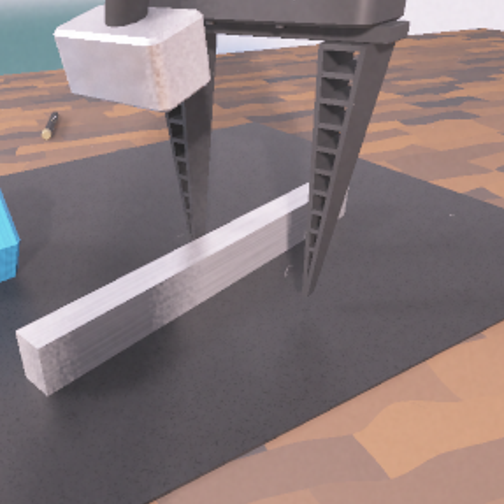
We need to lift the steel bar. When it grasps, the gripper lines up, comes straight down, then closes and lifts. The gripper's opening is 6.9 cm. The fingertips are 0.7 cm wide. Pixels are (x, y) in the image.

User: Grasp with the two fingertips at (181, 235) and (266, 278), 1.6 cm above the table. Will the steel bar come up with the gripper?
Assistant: Yes
